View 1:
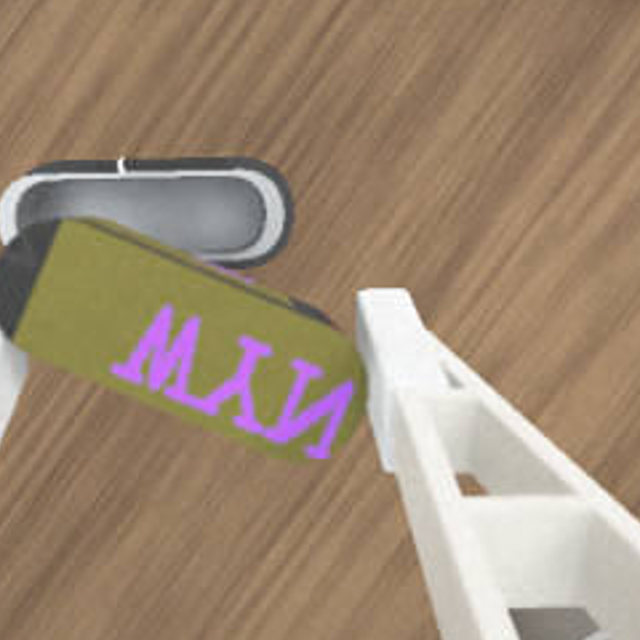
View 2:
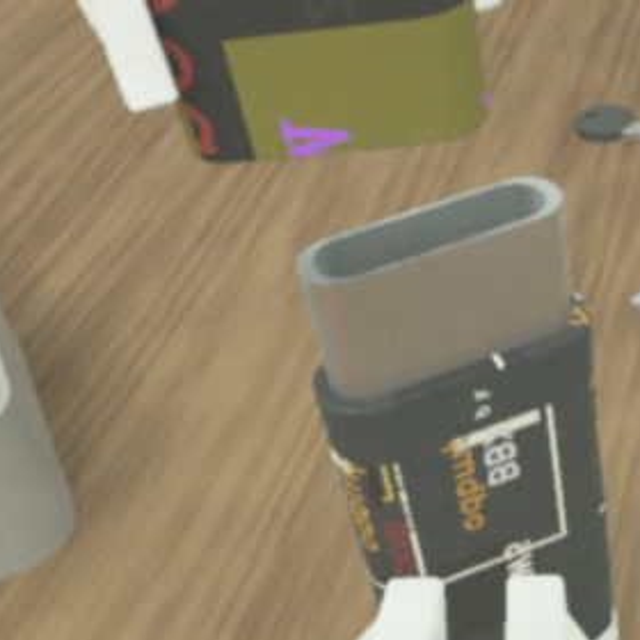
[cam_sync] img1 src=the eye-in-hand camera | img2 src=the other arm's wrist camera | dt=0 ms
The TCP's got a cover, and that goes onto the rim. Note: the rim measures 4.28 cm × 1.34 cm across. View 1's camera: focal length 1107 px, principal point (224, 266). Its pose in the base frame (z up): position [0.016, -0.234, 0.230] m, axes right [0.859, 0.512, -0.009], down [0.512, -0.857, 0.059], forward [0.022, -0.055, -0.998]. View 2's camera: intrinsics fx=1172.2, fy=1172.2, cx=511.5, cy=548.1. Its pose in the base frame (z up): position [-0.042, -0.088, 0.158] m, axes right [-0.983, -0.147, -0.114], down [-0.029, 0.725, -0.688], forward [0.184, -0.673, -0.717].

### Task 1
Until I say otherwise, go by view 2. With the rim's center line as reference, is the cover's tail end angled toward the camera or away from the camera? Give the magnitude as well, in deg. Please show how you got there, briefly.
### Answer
If it were straight, the cover would be seen about 65° from end-on
It's seen about 65° from end-on
Its tail end leans 65 - 65 = 0°
=> 0 degrees
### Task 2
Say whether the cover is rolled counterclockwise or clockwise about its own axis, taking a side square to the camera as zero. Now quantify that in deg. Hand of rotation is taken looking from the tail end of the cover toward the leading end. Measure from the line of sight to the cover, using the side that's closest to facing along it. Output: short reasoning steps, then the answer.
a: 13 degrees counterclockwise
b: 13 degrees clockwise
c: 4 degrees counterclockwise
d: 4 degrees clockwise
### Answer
Across its leading end, its midline runs from (193, 142) to (488, 111)
Square to the camera, that would run from (190, 158) to (486, 97)
So it's rolled about 13° clockwise
=> b
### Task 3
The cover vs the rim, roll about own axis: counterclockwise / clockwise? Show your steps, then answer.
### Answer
Across its leading end, its midline runs from (193, 142) to (488, 111)
Matched to the rim, that would run from (193, 172) to (477, 85)
So it's rolled about 24° clockwise
=> Clockwise
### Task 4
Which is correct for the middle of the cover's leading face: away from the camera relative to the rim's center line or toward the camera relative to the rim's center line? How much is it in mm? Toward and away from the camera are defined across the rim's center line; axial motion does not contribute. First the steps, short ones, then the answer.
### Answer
Leading end at (339, 127), rim at (430, 228)
Gap along the axis ≈ 12.9 mm
Pushed straight on, it lands at (357, 203)
Its miss has a component of 38.9 px away from the camera
Scale that way ≈ 3.26 px/mm
Offset = 38.9 / 3.26 = 11.9 mm
=> Away, 11.9 mm
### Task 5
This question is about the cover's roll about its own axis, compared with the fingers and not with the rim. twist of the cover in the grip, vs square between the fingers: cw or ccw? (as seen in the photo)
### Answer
cw
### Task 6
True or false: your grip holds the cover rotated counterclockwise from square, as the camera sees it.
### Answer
False
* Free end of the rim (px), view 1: (140, 216)
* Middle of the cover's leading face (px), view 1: (188, 318)
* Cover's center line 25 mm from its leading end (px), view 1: (179, 340)
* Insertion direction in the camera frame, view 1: [0.01, -0.06, 1.00]
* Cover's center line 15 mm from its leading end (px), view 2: (316, 28)
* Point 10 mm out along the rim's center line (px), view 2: (419, 168)
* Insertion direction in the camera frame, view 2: [0.11, 0.69, 0.72]
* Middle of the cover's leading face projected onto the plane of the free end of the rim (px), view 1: (192, 309)
